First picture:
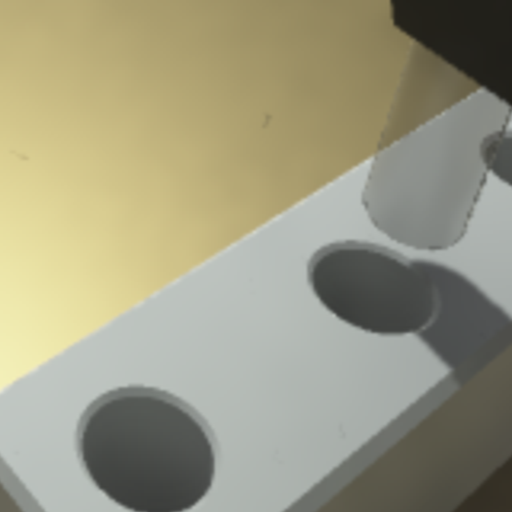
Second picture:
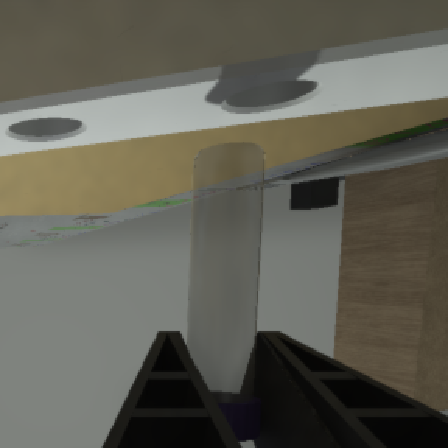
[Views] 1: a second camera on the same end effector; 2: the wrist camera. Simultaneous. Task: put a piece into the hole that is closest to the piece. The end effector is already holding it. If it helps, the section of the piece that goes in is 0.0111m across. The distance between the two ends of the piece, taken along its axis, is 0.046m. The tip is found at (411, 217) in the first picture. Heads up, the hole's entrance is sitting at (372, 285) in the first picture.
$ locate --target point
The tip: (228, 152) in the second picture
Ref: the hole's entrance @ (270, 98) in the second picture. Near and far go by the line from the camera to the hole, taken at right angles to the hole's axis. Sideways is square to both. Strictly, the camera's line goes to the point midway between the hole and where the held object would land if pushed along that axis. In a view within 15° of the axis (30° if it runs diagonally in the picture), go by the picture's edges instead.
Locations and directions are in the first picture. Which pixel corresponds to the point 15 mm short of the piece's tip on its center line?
(446, 118)
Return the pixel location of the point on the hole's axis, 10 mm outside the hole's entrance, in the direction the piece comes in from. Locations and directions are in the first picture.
(383, 220)
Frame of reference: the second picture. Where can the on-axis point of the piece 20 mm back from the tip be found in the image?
(223, 278)
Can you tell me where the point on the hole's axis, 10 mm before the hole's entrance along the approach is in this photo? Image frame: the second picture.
(267, 167)
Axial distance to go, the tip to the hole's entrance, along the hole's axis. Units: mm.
7.2 mm
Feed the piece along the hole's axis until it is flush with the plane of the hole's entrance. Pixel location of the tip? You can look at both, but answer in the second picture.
(229, 104)
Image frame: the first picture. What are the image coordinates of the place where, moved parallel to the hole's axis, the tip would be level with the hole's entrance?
(402, 263)
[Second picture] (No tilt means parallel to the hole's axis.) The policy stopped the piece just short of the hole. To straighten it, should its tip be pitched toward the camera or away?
Its tip should be pitched toward the camera.
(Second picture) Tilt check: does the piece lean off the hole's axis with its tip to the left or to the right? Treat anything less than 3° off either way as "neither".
neither
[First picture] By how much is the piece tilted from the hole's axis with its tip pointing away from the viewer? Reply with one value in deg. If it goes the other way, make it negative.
1
